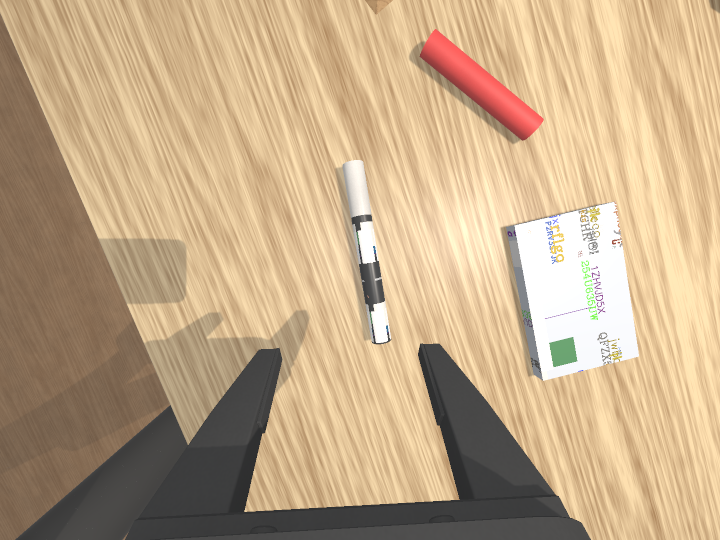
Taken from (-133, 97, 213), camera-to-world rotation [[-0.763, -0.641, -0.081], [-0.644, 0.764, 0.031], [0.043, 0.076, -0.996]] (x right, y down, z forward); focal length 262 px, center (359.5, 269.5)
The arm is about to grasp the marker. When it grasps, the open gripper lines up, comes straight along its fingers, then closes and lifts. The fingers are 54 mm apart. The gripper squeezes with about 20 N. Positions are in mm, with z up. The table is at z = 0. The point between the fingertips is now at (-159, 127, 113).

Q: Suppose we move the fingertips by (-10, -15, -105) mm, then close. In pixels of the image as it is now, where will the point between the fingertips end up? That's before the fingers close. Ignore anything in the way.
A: (371, 293)

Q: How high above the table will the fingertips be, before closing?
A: 8 mm

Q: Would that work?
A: Yes.
